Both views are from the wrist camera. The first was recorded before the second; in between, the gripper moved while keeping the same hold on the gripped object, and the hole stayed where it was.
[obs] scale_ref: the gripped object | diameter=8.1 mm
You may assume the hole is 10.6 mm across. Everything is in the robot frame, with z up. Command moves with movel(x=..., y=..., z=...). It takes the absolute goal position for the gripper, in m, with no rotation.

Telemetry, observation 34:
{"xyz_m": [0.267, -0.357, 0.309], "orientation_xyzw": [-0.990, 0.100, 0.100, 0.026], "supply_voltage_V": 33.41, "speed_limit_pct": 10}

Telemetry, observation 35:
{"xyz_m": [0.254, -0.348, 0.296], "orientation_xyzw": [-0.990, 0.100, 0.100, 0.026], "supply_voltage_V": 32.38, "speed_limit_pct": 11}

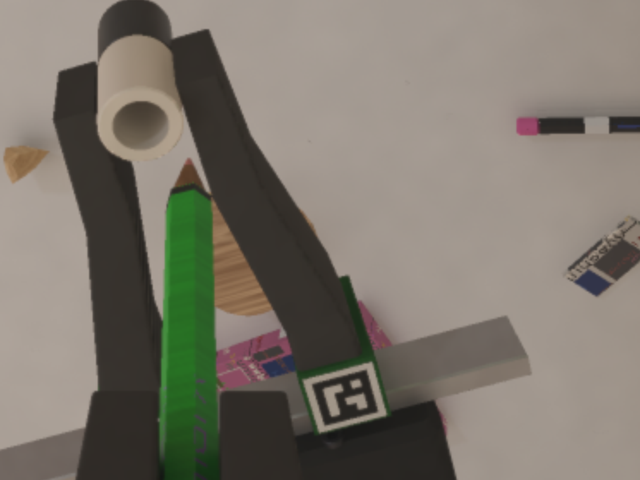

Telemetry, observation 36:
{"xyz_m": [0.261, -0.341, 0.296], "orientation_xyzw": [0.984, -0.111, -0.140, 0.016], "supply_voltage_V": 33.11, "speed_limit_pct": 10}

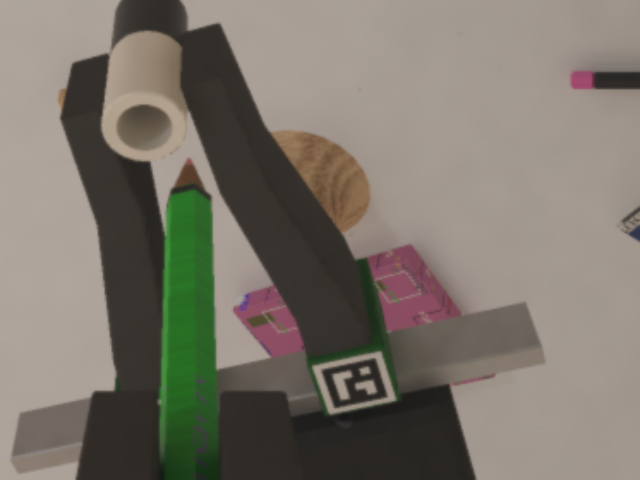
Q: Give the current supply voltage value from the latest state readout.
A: 33.11 V
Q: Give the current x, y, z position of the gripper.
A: [0.261, -0.341, 0.296]
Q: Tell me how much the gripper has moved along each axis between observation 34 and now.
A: [-0.006, 0.016, -0.013]
